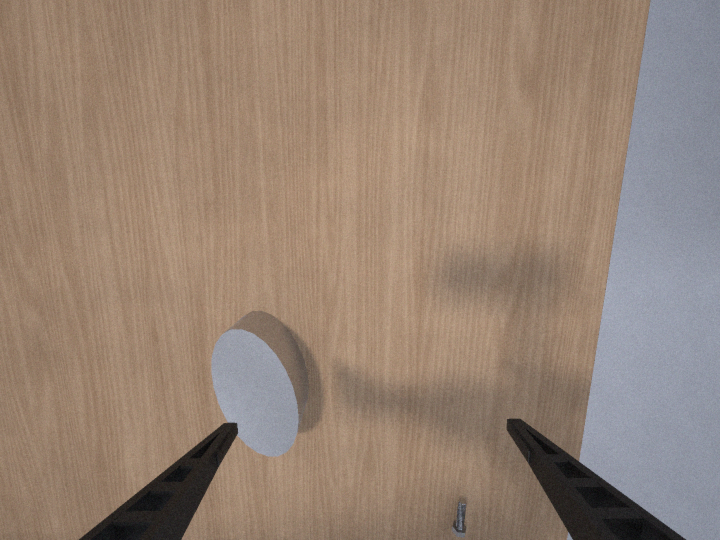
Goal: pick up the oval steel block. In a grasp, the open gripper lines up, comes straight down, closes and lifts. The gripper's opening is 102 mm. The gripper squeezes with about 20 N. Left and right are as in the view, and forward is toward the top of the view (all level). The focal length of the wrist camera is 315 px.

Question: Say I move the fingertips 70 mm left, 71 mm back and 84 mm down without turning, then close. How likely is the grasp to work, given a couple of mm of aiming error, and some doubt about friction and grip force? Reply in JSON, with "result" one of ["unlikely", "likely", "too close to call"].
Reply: {"result": "unlikely"}
